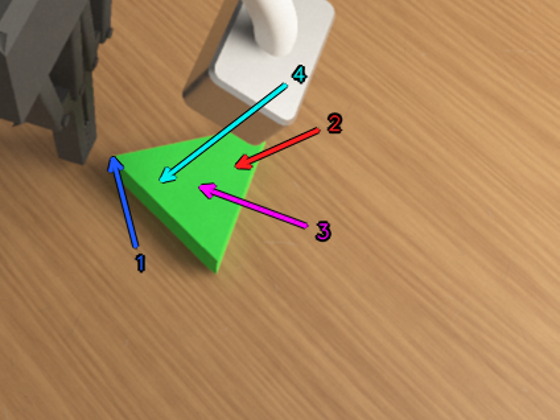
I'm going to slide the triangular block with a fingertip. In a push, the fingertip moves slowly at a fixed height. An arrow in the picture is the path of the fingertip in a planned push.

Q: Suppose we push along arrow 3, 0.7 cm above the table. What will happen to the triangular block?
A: It slides along with almost no turn.
